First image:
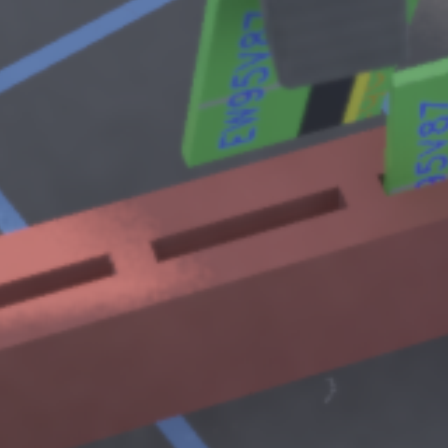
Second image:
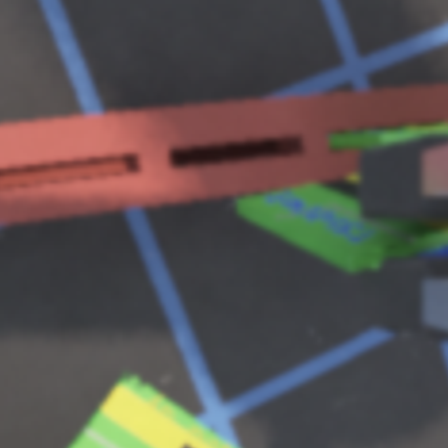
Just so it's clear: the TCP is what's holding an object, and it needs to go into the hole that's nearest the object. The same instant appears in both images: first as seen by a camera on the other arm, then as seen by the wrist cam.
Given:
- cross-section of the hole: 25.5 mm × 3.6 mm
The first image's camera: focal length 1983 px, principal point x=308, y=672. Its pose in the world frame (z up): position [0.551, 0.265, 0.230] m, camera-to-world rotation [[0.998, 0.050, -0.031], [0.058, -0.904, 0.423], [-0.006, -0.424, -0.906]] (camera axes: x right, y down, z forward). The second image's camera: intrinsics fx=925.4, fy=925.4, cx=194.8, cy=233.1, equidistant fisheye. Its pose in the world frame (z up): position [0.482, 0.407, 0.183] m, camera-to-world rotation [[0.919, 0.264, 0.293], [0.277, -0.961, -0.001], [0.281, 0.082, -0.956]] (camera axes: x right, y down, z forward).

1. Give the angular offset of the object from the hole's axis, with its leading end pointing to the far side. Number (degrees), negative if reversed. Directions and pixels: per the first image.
8
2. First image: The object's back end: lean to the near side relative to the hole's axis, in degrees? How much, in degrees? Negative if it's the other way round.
8
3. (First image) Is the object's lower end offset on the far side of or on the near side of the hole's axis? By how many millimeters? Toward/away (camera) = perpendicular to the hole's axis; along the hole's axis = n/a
6 mm to the near side
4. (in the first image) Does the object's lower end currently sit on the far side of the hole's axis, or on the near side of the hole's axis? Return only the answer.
near side
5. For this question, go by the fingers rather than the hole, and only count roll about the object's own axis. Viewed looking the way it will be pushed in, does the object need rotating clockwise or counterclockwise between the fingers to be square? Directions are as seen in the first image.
clockwise
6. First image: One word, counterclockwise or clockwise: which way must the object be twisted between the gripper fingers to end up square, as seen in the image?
clockwise
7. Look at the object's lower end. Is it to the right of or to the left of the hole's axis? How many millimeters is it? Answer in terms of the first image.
4 mm right
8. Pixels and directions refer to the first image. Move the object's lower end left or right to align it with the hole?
left
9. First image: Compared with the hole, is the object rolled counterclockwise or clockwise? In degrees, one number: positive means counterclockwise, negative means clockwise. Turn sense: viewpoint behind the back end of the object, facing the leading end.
3
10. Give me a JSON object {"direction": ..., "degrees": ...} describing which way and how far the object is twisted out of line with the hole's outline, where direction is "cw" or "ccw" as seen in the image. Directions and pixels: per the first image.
{"direction": "ccw", "degrees": 3}
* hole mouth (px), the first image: x=249, y=224
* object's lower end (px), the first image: x=281, y=133
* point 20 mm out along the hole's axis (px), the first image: x=243, y=117
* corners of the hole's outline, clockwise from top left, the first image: x=148, y=241, x=338, y=186, x=348, y=207, x=157, y=263
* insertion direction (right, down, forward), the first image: [0.01, 0.42, 0.91]
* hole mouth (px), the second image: x=237, y=151
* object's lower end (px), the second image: x=305, y=191
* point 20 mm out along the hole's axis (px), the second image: x=278, y=151
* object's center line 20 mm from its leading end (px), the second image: x=377, y=221
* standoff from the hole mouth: 23 mm
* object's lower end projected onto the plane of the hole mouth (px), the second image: x=254, y=186
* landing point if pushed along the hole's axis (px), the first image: x=285, y=258
